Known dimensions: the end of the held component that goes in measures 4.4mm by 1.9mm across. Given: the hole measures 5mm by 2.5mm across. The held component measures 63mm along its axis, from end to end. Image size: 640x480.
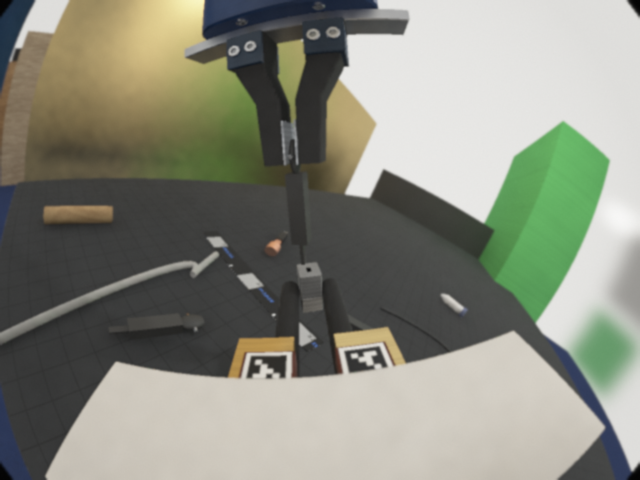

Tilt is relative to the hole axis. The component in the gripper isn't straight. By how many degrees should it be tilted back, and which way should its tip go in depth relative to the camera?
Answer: 2°, tip away from the camera
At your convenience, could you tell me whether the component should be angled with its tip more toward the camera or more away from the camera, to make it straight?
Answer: Away
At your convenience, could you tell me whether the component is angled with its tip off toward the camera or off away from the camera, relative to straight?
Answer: Toward
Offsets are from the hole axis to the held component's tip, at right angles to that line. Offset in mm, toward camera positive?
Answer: -2 mm
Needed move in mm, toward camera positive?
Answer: 2 mm
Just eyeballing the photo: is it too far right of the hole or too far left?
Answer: It's too far left.
